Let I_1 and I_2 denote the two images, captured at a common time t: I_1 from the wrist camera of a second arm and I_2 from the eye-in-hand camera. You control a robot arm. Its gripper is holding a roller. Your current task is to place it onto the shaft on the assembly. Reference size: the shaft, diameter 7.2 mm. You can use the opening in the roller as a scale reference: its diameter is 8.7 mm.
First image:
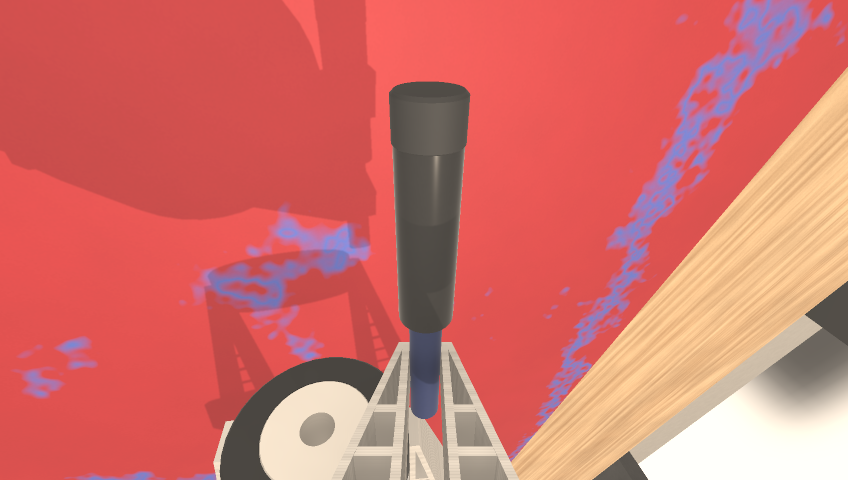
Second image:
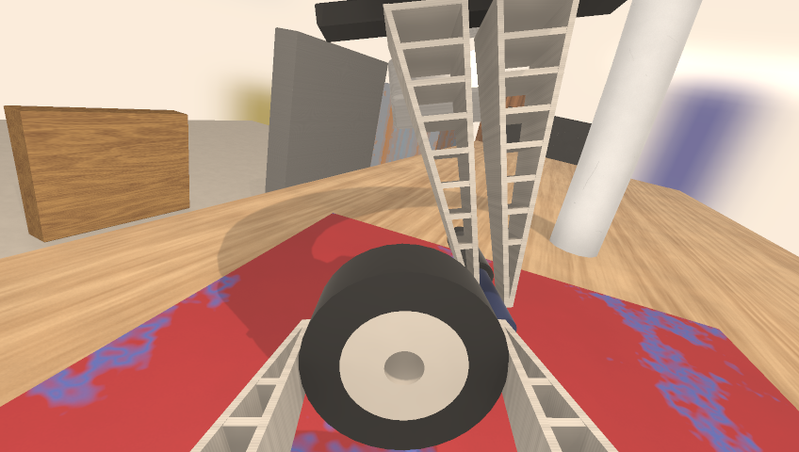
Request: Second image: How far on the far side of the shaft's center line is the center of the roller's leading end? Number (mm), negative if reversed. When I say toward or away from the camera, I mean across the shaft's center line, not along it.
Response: -9.5

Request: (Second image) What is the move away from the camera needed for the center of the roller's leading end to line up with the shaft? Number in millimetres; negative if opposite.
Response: 9.5
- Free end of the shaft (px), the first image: (424, 405)
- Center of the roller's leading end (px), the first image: (317, 428)
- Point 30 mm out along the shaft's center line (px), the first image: (423, 463)
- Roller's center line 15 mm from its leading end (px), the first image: (326, 458)
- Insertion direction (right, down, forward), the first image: [0.01, -0.83, -0.55]
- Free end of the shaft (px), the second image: (503, 329)
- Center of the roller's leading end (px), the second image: (402, 323)
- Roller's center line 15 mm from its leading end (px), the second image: (404, 360)
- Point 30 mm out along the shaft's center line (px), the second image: (547, 420)
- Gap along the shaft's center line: 1.7 mm
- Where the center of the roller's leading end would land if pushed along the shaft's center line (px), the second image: (402, 320)
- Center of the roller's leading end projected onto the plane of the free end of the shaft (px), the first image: (316, 424)
